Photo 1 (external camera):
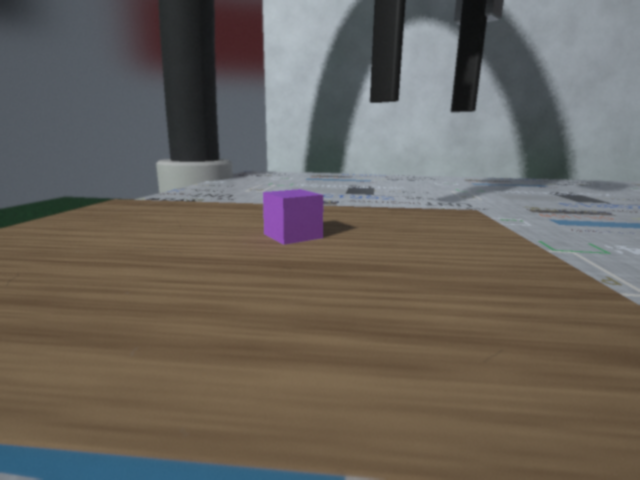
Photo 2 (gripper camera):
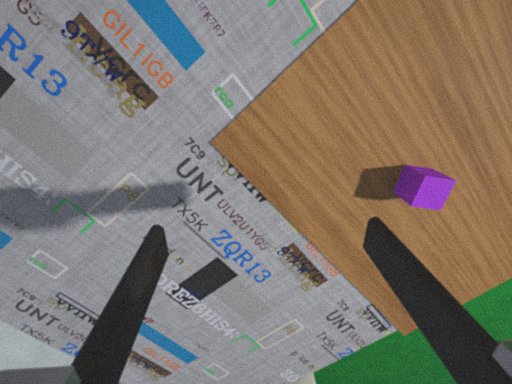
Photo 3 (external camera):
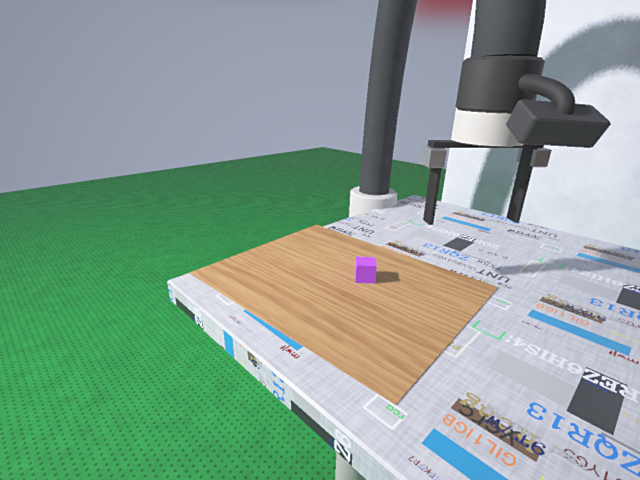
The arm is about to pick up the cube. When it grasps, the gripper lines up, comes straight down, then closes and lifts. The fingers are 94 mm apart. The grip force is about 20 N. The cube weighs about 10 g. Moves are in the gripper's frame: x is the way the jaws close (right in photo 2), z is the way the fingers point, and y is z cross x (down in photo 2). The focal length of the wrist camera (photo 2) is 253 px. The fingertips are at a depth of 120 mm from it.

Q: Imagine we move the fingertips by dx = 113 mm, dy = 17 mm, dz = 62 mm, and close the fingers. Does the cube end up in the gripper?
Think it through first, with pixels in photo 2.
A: Open fingertips: (348, 203) and (470, 199)
Their height above the table: 8 mm
Way in: clear.
The fingers overlap it by 15 mm from their tips.
Width at the pads: 22 mm
Once gripped, the pads press on it about 5° from head-on.
Weight: about 10 g
Center of mass: (422, 186), 9 mm horizontally from the middle of where it's gripped
The pads can hold that.
Answer: Yes.

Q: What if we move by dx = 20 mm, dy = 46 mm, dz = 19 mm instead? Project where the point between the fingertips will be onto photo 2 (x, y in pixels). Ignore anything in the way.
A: (296, 278)

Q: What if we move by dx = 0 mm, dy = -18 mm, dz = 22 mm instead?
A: (263, 184)
